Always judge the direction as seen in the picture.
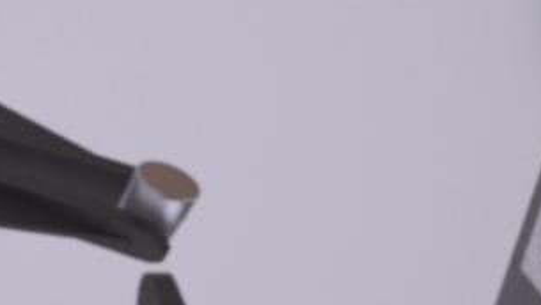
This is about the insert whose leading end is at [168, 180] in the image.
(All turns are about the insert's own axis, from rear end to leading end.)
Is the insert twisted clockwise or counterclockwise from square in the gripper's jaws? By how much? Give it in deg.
counterclockwise, 4 degrees

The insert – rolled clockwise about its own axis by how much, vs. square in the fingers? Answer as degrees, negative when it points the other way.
-4
